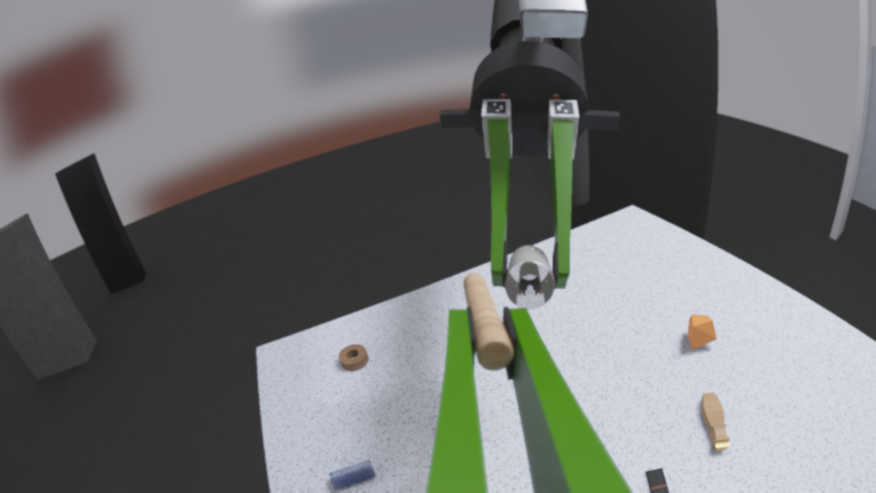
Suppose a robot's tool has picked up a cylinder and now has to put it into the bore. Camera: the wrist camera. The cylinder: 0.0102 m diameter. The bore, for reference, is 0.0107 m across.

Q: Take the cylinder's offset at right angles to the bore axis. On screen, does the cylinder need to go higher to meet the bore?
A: No

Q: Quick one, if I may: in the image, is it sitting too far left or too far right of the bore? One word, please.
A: left

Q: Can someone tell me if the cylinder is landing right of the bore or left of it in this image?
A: It's landing left of it.

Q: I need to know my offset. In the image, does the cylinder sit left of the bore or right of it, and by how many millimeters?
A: Left of it, 26.1 mm

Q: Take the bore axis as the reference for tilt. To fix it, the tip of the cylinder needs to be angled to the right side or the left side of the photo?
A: It needs to be angled to the right side.

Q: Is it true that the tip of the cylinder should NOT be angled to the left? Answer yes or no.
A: yes

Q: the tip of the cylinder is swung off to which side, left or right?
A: left
